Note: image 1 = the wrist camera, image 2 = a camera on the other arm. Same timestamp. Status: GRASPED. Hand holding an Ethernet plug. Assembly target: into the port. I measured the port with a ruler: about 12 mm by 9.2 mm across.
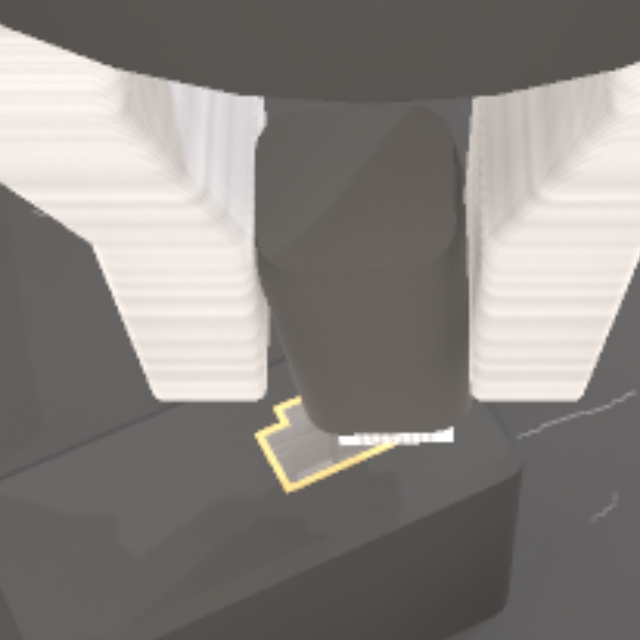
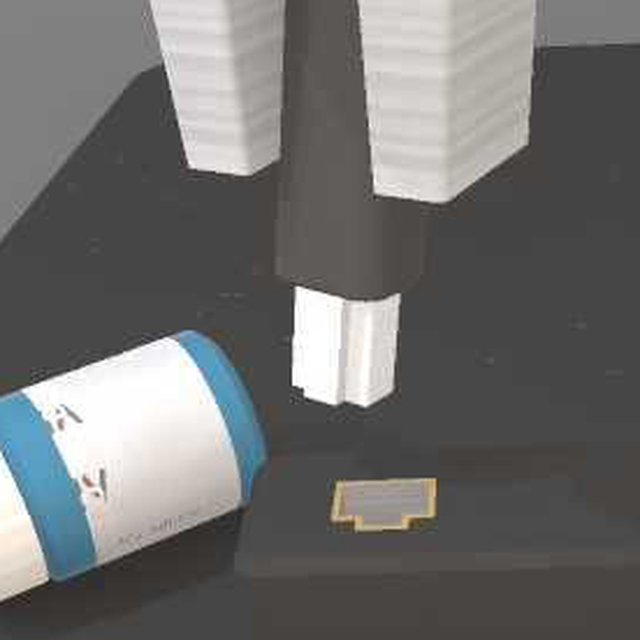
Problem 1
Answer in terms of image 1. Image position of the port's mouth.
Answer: (326, 439)
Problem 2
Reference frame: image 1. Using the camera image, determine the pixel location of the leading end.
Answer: (397, 414)
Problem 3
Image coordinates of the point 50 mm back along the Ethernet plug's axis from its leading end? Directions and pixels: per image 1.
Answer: (357, 203)
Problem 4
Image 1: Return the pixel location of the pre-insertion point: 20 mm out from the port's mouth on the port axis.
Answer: (317, 336)
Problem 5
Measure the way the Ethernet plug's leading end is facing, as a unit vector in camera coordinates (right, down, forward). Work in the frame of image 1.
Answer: [0.08, 0.30, 0.95]
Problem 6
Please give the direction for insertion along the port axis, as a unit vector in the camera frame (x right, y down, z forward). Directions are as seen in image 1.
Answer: [0.02, 0.52, 0.85]
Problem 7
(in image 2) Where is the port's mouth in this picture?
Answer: (384, 499)
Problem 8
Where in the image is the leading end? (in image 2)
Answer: (342, 389)
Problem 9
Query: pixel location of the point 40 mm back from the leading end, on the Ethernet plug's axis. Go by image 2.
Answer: (360, 74)
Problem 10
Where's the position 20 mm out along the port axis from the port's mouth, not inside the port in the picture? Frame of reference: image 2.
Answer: (368, 372)
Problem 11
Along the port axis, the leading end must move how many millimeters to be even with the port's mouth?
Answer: 12.6 mm
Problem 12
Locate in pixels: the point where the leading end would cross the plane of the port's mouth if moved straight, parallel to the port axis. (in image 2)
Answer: (352, 466)
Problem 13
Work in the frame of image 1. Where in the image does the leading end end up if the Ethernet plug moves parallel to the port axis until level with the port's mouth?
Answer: (397, 475)
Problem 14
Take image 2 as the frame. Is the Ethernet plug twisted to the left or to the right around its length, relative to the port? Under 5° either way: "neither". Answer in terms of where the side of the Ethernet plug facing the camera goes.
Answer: Left
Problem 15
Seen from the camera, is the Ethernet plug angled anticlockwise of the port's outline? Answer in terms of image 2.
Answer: No
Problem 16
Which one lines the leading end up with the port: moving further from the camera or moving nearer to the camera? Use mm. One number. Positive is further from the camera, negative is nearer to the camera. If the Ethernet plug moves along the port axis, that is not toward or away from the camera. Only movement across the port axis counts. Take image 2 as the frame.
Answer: -8.5
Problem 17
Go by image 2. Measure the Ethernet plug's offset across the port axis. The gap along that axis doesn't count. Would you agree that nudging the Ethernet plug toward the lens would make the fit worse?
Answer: No
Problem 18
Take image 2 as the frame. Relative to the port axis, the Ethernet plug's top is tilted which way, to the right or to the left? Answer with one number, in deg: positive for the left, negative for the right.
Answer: -11
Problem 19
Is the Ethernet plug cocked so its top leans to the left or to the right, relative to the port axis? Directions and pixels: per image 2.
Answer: Right
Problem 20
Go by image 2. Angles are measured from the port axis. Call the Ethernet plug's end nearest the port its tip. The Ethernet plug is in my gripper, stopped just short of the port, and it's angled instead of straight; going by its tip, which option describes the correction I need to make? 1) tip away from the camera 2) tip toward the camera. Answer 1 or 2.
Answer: 1
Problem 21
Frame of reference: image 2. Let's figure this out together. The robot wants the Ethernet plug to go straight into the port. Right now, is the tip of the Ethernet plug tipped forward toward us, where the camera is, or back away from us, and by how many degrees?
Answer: Forward toward us, 9 degrees.
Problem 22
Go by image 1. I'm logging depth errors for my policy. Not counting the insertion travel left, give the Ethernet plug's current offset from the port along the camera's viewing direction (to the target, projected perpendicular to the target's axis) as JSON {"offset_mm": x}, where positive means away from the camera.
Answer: {"offset_mm": -5.1}
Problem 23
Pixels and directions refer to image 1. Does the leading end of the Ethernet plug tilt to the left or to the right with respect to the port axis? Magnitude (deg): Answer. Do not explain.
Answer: Right, 4°
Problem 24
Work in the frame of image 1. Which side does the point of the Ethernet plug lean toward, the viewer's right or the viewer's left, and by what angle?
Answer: The viewer's right, 4°
